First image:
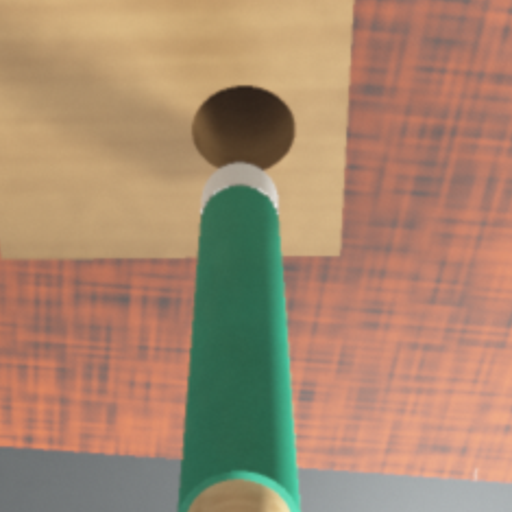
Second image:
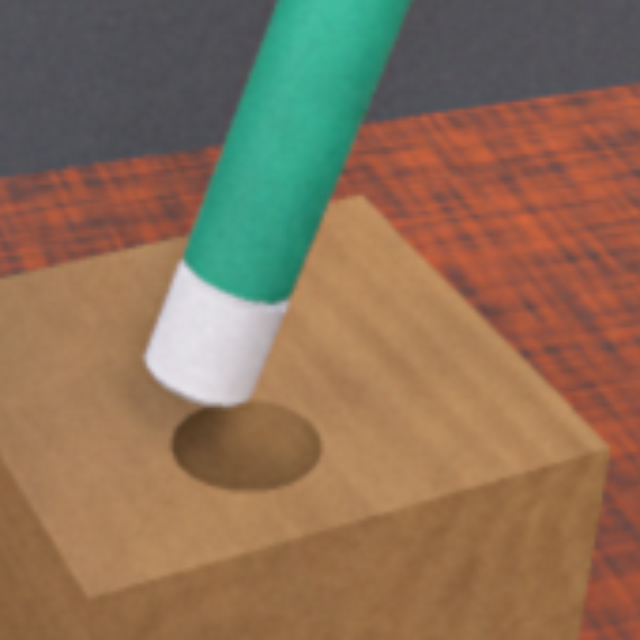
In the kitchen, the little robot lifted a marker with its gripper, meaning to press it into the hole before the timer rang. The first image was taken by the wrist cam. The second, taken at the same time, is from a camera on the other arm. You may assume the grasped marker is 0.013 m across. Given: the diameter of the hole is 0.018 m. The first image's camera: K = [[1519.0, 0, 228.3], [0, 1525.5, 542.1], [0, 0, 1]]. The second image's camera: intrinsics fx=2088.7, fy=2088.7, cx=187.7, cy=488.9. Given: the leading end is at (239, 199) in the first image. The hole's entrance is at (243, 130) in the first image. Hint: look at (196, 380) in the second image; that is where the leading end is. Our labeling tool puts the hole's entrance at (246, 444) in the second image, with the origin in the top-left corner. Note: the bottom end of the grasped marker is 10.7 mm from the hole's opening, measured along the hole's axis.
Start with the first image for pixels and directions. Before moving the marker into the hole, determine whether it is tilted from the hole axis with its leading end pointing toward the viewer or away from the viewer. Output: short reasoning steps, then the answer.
Leading end at (239, 199)
50 mm back along its center line: (239, 301)
If it were straight, that would be at (241, 405)
The difference has a component of 88.8 px toward the viewer
At about 5.06 px/mm, that's 88.8 / 5.06 = 17.5 mm
Its back end leans asin(17.5 / 50) = 20° that way, so its leading end points away from the viewer
Answer: Away

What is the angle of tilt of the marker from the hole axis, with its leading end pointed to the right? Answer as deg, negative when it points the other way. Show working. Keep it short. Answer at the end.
Leading end at (239, 199)
50 mm back along its center line: (239, 301)
If it were straight, that would be at (241, 405)
The difference has a component of 1.1 px to the left
At about 6.8 px/mm, that's 1.1 / 6.8 = 0.2 mm
Its back end leans asin(0.2 / 50) = 0° that way
Answer: 0

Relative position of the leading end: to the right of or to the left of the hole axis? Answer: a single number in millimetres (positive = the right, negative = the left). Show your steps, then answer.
Leading end at (239, 199), hole at (243, 130)
Gap along the axis ≈ 10.7 mm
Pushed straight in, it lands at (239, 161)
Its miss has a component of 4.7 px to the left
Scale that way ≈ 5.71 px/mm
Offset = 4.7 / 5.71 = 0.8 mm
Answer: -0.8

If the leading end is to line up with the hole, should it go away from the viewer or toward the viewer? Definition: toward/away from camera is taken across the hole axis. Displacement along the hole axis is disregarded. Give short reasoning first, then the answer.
The first image: leading end at (239, 199), hole at (243, 130)
The second image: leading end at (196, 380), hole at (246, 444)
Let g be the gap along the axis, d the offset away from the first image's camera, and s the offset to the right in the first image
s ≈ -0.8 mm
In the first image it looks 11.3 mm out along the axis: 0.57 g + 0.82 d = 11.3
In the second image it looks 7.2 mm out along the axis: 0.79 g - 0.28 d - 0.54 s = 7.2
Solving: g = 10.8 mm, d = 6.3 mm
Answer: Toward

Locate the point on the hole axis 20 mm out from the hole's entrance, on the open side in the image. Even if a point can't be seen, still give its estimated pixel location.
(244, 202)

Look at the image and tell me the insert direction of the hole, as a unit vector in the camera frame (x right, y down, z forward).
[0.00, -0.76, 0.65]

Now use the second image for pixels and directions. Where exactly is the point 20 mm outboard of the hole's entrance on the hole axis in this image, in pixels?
(251, 304)

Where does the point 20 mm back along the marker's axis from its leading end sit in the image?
(255, 228)

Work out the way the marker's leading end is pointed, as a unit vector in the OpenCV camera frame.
[-0.33, 0.82, 0.47]

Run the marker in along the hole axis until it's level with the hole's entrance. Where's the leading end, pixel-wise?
(195, 454)
